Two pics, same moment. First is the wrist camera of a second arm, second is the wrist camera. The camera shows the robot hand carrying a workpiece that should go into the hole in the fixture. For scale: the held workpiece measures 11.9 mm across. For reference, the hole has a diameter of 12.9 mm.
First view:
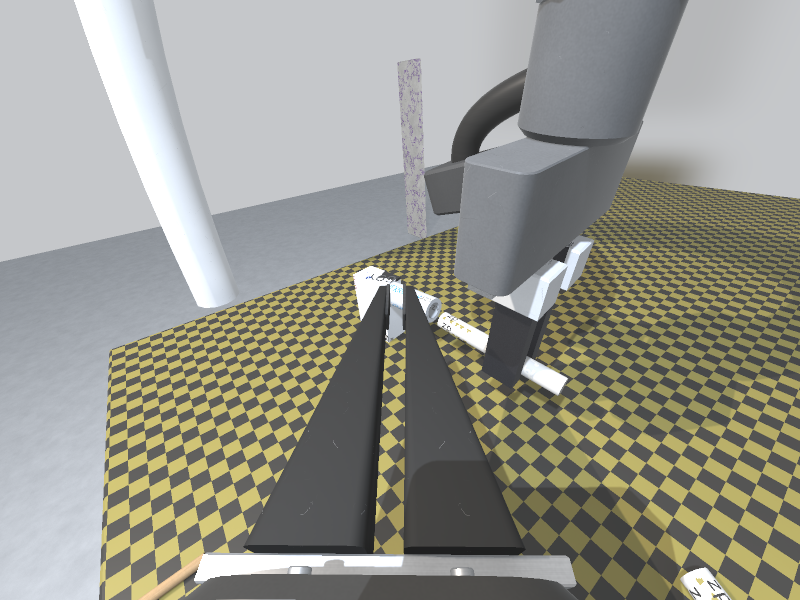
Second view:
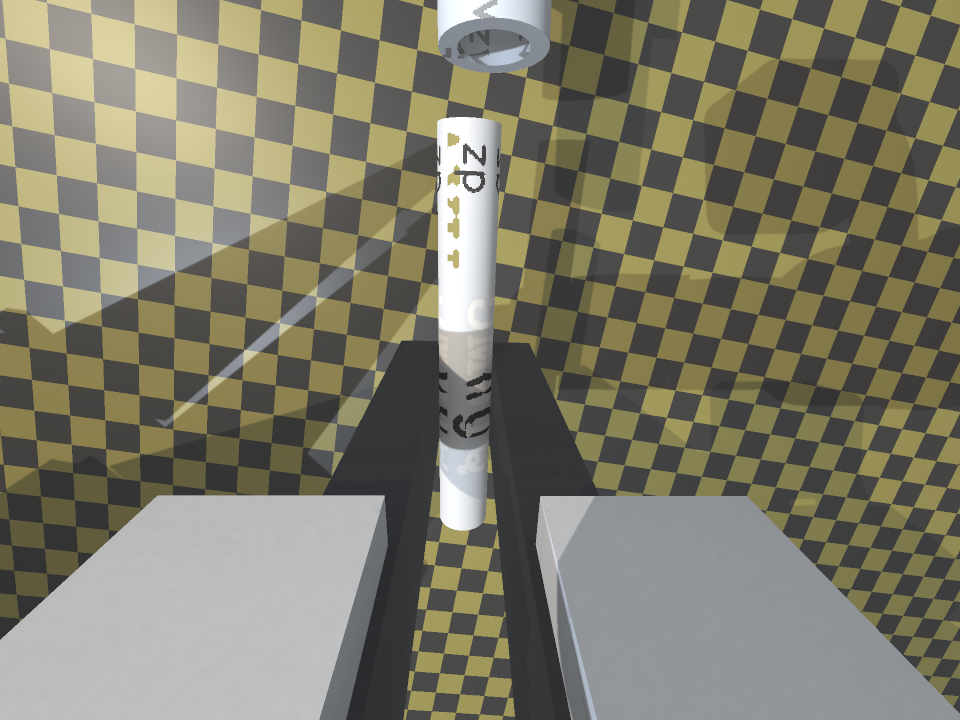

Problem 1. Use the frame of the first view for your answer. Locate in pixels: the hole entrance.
(433,310)
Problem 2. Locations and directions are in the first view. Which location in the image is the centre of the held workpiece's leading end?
(442,319)
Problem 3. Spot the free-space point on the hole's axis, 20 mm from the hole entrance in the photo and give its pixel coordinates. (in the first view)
(455,319)
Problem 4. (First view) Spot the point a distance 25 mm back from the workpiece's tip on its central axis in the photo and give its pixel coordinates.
(471,335)
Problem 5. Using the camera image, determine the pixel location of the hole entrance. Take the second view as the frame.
(493,48)
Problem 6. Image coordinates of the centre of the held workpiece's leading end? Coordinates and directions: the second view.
(469,124)
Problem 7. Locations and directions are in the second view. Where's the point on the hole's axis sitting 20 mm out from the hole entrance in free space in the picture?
(492,172)
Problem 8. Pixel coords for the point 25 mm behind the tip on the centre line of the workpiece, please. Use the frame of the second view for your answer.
(467,262)
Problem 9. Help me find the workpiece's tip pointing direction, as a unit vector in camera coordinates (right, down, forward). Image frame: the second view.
[0.03, -0.93, -0.35]
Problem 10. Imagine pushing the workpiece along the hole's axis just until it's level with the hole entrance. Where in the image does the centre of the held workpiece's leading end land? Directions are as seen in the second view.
(469,50)
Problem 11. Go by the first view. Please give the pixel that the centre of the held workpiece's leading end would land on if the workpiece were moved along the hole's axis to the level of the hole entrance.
(430,313)
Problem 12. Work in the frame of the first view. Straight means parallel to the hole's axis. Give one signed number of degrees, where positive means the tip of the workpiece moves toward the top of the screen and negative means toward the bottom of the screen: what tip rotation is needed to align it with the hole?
-5
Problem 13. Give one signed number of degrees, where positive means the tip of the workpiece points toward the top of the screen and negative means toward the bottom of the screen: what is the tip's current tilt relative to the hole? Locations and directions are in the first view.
5
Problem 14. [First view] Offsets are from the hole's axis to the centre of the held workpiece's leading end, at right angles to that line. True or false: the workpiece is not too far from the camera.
True
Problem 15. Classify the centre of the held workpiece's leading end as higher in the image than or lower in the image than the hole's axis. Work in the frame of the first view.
Lower
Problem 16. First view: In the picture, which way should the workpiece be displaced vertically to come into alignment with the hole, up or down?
Up
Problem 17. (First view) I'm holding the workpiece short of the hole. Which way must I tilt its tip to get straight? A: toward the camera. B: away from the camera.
B
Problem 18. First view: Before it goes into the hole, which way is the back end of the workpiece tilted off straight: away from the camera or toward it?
The back end is tilted 3° away from the camera.
